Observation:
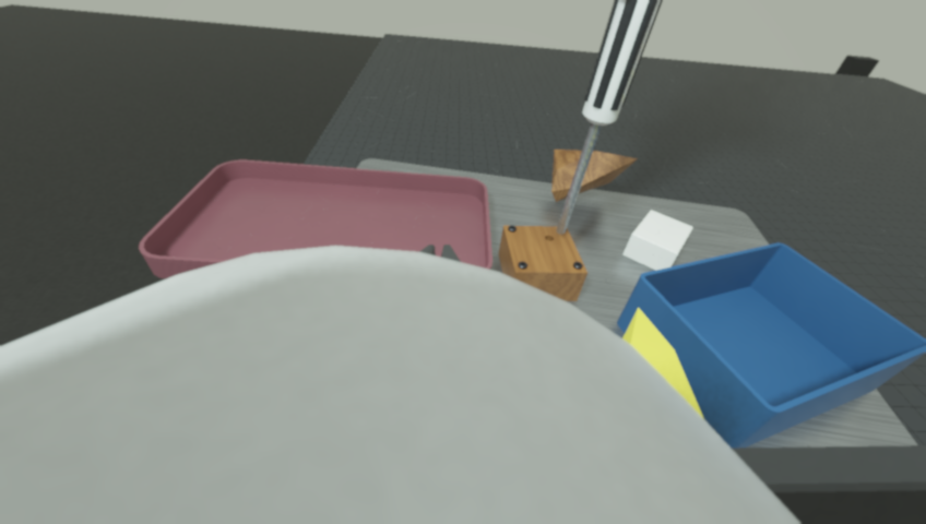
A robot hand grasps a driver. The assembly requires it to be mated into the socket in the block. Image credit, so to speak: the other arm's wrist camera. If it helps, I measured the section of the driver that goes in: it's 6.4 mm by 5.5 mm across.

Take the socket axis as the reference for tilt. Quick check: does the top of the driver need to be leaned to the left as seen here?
Yes.
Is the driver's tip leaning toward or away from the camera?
It's leaning away from the camera.
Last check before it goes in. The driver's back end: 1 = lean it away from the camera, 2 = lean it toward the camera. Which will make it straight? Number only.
1
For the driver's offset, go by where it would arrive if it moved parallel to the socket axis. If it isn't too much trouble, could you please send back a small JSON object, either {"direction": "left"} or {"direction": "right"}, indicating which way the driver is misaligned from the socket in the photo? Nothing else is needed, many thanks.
{"direction": "right"}
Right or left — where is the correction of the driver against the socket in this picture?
Left
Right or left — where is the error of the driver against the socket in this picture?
Right
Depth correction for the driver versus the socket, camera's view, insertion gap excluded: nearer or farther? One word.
nearer
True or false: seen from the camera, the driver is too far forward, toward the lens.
False
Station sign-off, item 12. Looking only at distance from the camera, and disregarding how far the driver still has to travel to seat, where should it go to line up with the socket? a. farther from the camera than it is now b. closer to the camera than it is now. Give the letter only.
b
